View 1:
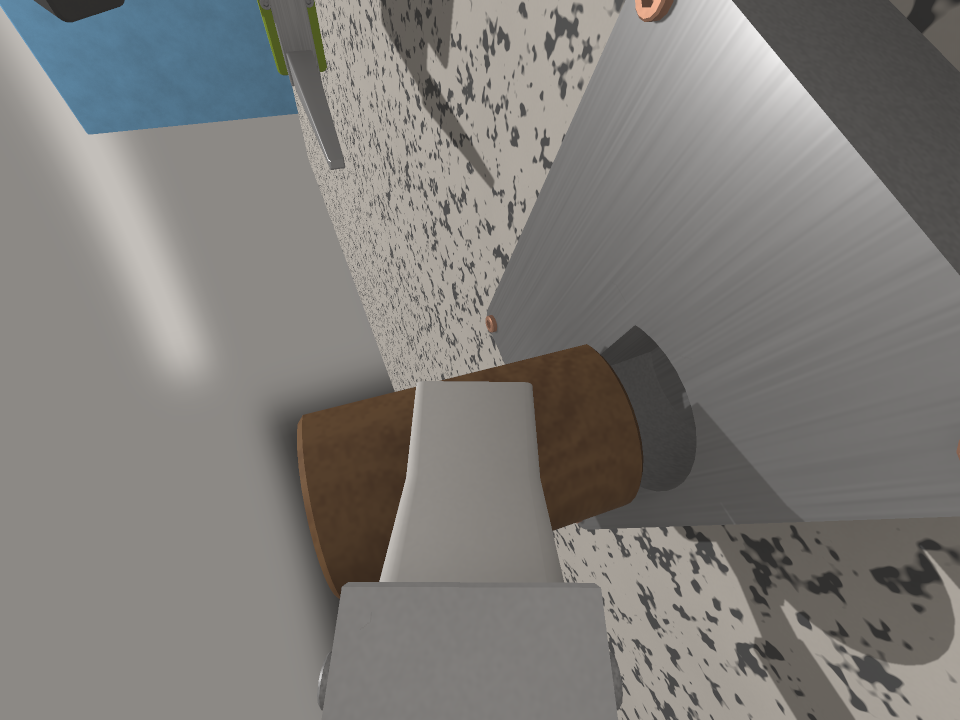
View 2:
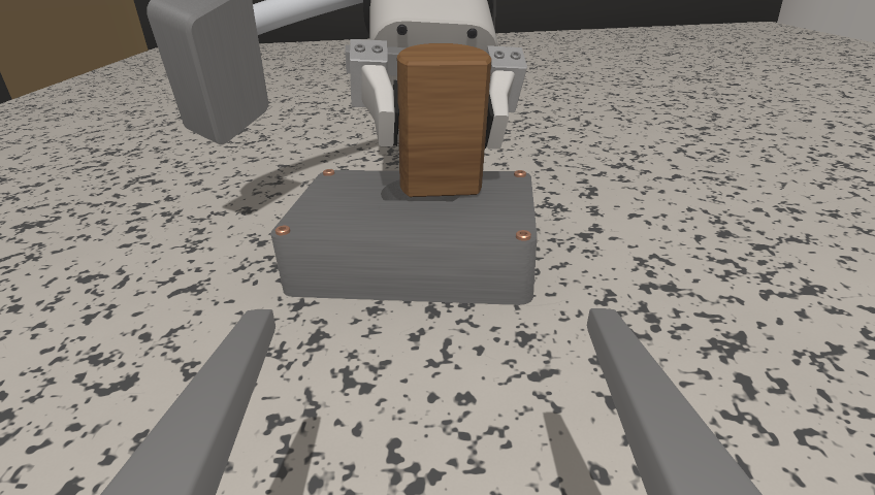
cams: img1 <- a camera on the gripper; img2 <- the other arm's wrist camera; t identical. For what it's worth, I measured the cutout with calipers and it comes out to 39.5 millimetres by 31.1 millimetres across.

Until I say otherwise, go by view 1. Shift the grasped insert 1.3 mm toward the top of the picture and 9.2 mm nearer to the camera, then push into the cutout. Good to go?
No. Tilt the grasped insert's tail end 5° toward the bottom of the picture and 4° nearer to the camera, pivoting on its tip. Turn it 13° clockwise, as seen from its tail end. Then make that move, and push it straight in.
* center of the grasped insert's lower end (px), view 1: (593, 419)
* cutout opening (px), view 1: (621, 402)
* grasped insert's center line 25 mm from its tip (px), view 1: (493, 449)
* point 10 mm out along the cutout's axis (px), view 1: (582, 417)
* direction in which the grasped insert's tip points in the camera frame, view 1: [0.95, -0.23, 0.23]
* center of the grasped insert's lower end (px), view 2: (440, 185)
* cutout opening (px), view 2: (421, 191)
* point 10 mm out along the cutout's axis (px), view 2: (420, 171)
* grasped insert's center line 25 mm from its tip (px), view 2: (442, 136)
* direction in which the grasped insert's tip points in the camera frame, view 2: [-0.02, 0.82, 0.57]
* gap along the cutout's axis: 2.6 mm
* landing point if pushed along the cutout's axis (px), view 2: (441, 190)
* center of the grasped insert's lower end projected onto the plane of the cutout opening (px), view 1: (603, 416)
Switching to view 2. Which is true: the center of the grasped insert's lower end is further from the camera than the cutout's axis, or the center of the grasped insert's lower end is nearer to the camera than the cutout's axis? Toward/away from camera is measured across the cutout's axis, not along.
nearer
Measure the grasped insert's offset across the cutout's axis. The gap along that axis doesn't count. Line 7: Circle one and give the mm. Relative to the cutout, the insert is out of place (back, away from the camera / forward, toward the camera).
Forward, toward the camera, 0.7 mm
